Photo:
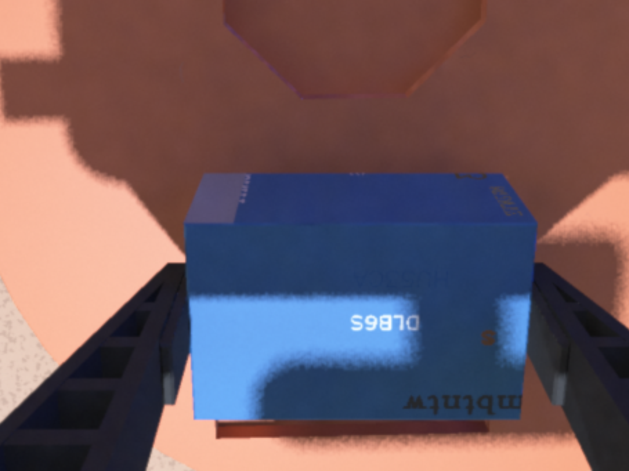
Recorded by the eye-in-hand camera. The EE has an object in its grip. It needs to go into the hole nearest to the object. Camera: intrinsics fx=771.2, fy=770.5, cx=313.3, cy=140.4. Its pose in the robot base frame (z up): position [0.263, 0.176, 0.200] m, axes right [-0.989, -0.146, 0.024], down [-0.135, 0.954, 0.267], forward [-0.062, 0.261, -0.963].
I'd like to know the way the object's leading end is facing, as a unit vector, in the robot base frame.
[-0.02, -0.02, -1.00]
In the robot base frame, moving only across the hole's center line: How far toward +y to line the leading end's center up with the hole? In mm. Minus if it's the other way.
+22.0
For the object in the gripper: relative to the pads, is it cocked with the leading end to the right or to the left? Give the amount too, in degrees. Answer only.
0.0°
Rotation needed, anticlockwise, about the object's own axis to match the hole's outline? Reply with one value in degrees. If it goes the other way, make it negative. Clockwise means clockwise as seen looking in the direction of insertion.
+0.5
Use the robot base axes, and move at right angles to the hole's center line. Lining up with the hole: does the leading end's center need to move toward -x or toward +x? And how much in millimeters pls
-x, 4.2 mm
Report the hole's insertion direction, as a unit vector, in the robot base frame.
[0.00, 0.00, -1.00]
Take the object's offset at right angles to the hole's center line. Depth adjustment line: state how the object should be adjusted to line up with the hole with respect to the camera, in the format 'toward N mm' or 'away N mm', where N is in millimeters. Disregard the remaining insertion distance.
away 22.3 mm
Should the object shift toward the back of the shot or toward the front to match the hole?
Toward the back
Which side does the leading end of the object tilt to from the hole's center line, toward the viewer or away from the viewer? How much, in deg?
Toward, 0.9°
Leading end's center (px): [351, 260]
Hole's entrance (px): [353, 354]
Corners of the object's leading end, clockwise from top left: [204, 172], [501, 172], [489, 343], [211, 343]
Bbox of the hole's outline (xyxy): [207, 265, 499, 438]
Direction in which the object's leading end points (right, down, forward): [0.00, -0.29, 0.96]
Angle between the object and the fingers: 0.0°
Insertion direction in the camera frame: [-0.02, -0.27, 0.96]
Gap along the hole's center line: 3.6 mm
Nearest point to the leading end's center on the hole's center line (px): [354, 364]
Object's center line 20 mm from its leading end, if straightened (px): [360, 311]
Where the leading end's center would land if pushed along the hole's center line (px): [350, 253]
